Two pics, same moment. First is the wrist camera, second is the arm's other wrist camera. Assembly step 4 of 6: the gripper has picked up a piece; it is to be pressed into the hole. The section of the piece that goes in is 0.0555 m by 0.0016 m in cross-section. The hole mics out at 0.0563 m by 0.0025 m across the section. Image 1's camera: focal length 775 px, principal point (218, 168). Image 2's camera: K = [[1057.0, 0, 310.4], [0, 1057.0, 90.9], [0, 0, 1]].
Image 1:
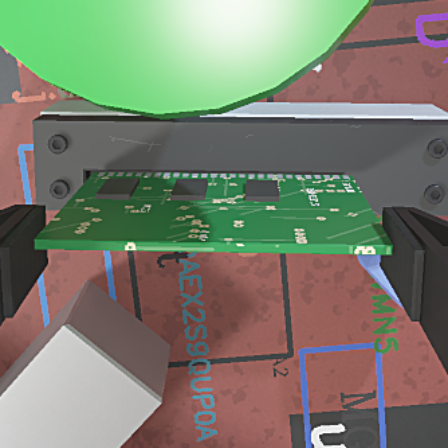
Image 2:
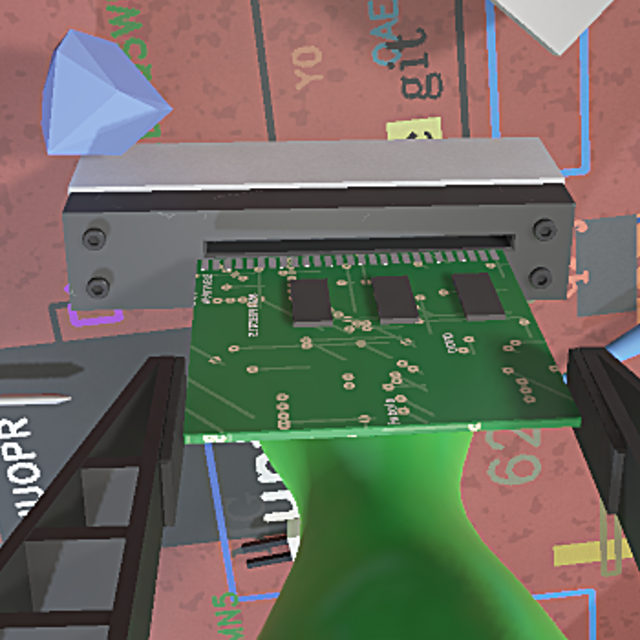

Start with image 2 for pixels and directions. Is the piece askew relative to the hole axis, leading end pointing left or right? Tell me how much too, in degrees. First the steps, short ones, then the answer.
Leading end at (350, 257)
30 mm back along its center line: (369, 353)
If it were straight, that would be at (365, 353)
The difference has a component of 3.6 px right
At about 6.45 px/mm, that's 3.6 / 6.45 = 0.6 mm
Its tail end leans asin(0.6 / 30) = 1° that way, so its leading end points left
=> Left, 1 deg

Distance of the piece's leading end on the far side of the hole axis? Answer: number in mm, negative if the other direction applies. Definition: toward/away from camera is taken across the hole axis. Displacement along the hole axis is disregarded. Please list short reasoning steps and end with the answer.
Image 2: leading end at (350, 257), hole at (360, 245)
Image 1: leading end at (222, 177), hole at (213, 178)
Let g be the gap along the axis, d the offset away from image 2's camera, and s the offset to the right in image 2
s ≈ -2.0 mm
In image 2 it looks 1.9 mm out along the axis: 0.48 g + 0.88 d + 0.01 s = 1.9
In image 1 it looks -0.5 mm out along the axis: 0.23 g - 0.94 d + 0.25 s = -0.5
Solving: g = 2.8 mm, d = 0.7 mm
=> 0.7

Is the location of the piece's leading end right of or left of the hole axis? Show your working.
Leading end at (350, 257), hole at (360, 245)
Gap along the axis ≈ 2.7 mm
Pushed straight in, it lands at (349, 250)
Its miss has a component of 10.9 px left
Scale that way ≈ 5.44 px/mm
Offset = 10.9 / 5.44 = 2.0 mm
=> Left
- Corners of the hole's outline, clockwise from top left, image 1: (85, 171), (342, 174), (342, 185), (85, 182)
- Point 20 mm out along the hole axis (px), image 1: (211, 202)
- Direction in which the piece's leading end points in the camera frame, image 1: [0.04, -0.21, 0.98]
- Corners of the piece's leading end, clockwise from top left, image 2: (201, 259), (497, 248), (497, 256), (202, 266)
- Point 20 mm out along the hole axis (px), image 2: (370, 303)
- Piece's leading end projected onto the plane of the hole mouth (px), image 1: (222, 174)

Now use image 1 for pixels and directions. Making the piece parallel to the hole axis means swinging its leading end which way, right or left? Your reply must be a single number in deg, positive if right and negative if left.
-1
